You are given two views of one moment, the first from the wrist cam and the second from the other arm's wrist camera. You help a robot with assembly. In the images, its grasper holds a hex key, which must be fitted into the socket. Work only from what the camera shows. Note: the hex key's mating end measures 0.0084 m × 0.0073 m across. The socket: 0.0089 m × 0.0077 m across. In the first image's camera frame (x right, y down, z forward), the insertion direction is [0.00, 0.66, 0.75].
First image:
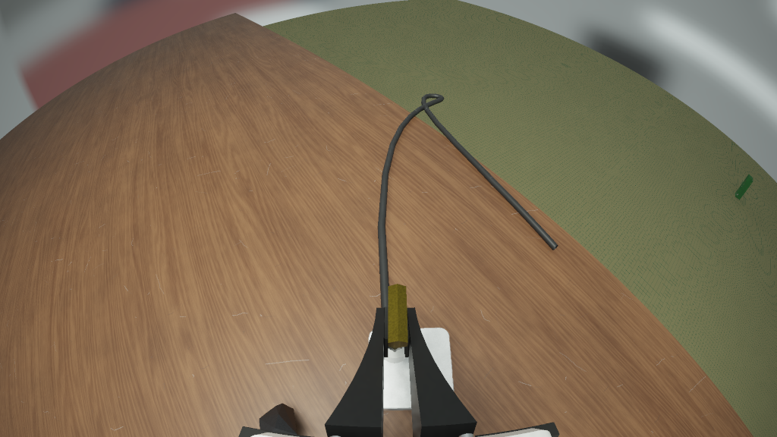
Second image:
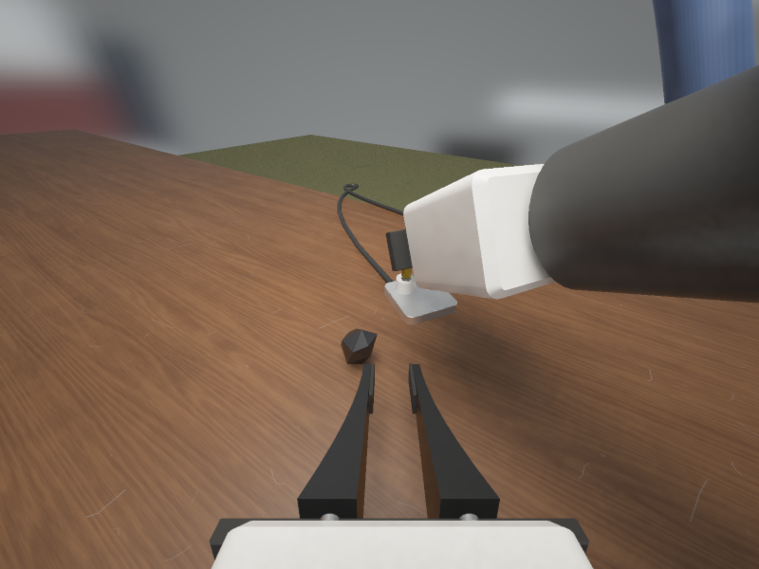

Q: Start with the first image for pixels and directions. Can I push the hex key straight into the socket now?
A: Yes. It's lined up and straight, so slide it straight in.
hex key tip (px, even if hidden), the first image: [394, 343]
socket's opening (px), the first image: [394, 344]
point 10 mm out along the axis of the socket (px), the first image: [395, 338]
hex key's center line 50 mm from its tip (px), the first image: [396, 305]
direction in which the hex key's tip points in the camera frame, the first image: [0.00, 0.66, 0.75]
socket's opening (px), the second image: [406, 278]
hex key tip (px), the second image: [406, 276]
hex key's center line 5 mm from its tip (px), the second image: [406, 271]
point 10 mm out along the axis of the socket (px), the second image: [406, 268]
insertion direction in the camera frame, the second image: [-0.03, 0.81, 0.59]
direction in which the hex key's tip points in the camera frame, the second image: [-0.03, 0.81, 0.59]
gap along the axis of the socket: 1.9 mm
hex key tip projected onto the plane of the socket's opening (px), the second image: [406, 278]
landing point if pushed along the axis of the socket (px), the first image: [394, 344]
